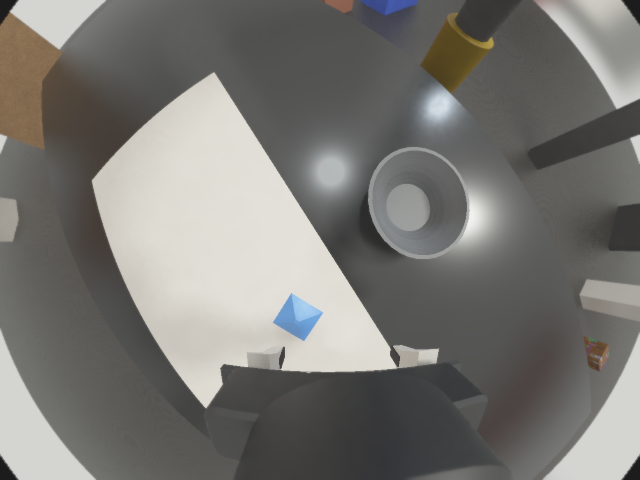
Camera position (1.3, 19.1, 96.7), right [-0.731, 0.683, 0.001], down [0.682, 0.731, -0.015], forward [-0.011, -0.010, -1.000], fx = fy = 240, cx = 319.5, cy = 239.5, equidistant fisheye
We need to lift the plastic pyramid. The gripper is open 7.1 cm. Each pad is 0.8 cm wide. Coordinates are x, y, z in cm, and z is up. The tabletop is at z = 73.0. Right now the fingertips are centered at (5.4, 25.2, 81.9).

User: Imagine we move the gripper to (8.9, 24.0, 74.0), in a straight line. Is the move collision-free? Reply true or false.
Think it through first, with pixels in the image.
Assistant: Path of the gripper's tip: (338, 352) to (298, 331)
Height above the table: 8.9 cm to 1.0 cm
Nothing is in the way.
Answer: true

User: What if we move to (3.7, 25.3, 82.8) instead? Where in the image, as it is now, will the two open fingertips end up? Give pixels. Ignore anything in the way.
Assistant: (303, 342) and (413, 338)

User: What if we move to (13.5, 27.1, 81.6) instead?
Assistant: (234, 416) and (321, 424)

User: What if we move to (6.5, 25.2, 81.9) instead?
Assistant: (273, 361) and (377, 361)

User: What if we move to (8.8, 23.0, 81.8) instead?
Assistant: (229, 354) and (330, 361)

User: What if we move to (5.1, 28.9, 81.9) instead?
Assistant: (324, 382) and (420, 376)

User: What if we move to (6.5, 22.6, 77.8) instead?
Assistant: (260, 315) and (346, 318)

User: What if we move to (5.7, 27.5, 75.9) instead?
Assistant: (309, 342) and (384, 340)

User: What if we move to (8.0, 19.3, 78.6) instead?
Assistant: (218, 300) and (303, 305)
